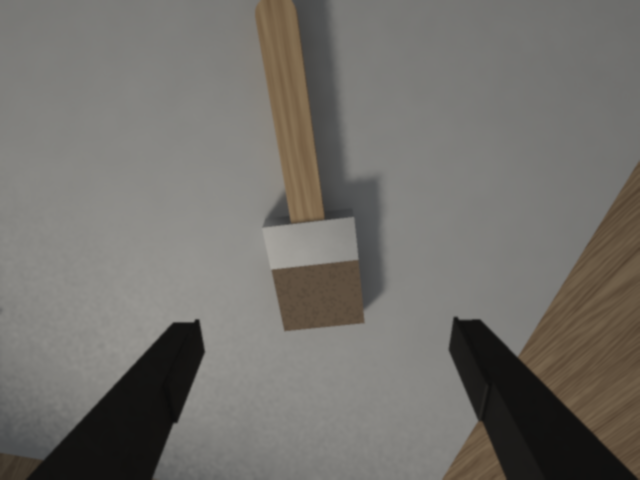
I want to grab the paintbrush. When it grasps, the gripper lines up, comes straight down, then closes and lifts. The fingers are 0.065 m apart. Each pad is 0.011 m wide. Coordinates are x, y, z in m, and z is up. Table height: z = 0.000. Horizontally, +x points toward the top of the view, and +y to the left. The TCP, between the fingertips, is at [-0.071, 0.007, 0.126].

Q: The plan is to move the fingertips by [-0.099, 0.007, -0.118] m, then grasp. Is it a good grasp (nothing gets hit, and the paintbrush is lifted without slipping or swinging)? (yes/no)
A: no
